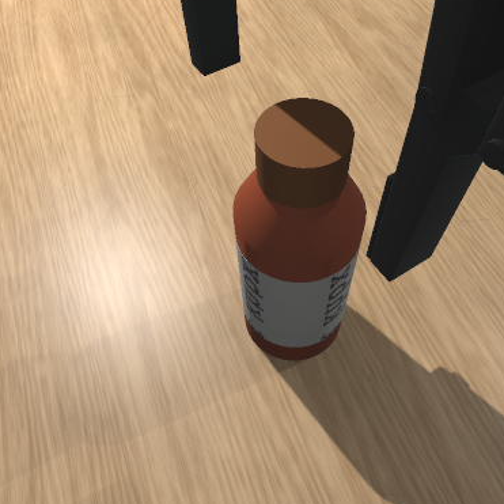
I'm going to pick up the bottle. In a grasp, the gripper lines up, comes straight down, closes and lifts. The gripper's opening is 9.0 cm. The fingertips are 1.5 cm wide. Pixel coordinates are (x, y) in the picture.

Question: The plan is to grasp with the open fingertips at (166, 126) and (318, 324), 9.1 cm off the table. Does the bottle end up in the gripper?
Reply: No.
